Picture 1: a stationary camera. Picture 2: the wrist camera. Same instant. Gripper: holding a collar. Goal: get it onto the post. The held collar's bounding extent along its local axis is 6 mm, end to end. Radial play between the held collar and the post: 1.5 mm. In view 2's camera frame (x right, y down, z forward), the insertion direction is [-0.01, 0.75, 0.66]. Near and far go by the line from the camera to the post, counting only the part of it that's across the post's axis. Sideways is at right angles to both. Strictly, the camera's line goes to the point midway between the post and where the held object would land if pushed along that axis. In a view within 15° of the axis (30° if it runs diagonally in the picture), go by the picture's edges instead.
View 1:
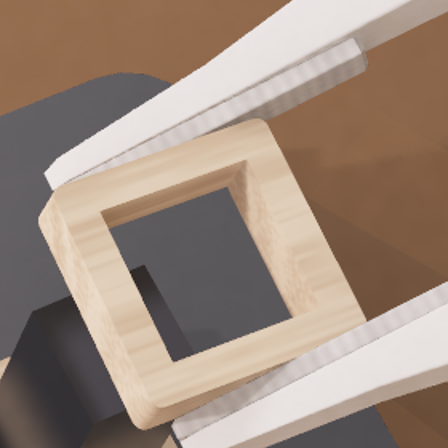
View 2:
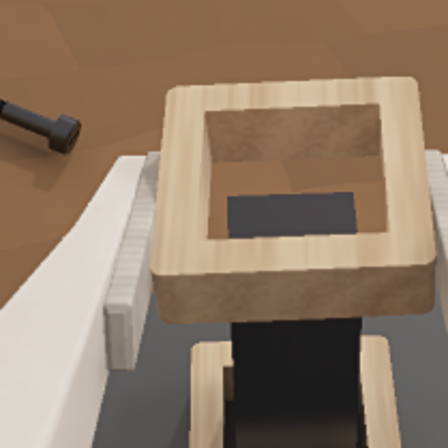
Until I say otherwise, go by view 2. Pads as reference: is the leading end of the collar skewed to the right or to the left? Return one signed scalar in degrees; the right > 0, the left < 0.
+3
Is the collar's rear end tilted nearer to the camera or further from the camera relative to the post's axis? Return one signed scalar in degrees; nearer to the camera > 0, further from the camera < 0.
+1
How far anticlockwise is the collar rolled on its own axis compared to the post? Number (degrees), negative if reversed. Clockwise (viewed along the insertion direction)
-2
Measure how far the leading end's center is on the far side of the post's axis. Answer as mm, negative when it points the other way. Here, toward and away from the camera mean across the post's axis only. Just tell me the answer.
-5
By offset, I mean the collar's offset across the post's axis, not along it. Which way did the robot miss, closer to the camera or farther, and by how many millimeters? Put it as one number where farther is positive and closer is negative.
-5 mm
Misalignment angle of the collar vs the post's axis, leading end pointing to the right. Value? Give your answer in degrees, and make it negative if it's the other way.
+3
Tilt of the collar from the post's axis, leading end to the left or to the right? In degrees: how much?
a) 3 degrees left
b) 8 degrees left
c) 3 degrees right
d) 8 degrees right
c
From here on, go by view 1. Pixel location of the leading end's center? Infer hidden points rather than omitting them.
(191, 285)
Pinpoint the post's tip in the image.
(119, 343)
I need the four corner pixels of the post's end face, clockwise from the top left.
(32, 311), (144, 264), (206, 374), (93, 424)
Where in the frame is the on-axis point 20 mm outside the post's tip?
(169, 249)
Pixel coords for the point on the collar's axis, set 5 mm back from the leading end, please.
(207, 263)
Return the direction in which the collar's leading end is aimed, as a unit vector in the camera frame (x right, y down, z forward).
[-0.19, 0.41, 0.89]
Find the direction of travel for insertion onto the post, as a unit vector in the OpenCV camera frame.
[-0.15, 0.45, 0.88]
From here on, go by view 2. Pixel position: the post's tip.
(293, 239)
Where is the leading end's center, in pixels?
(296, 220)
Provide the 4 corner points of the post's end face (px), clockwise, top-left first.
(227, 196), (353, 191), (363, 285), (228, 290)
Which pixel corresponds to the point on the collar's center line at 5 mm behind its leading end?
(292, 177)
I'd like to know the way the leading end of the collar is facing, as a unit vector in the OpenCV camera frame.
[0.05, 0.73, 0.68]
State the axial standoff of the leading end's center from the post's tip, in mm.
8
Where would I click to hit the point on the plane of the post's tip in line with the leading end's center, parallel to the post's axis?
(296, 284)
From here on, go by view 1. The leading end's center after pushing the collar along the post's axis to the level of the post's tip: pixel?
(171, 320)
